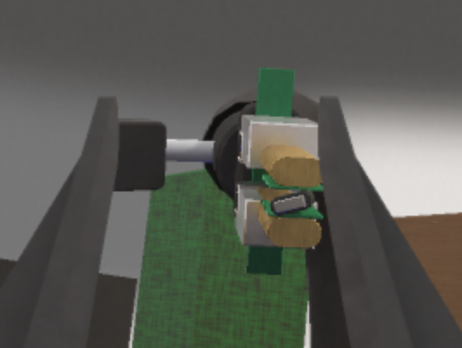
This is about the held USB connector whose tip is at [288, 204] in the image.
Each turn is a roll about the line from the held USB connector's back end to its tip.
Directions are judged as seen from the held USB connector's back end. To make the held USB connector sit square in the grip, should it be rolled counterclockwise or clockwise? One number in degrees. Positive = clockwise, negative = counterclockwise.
-18
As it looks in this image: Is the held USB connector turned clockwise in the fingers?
no
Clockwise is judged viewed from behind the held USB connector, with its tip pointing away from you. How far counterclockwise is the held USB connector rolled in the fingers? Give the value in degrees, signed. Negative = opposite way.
-18
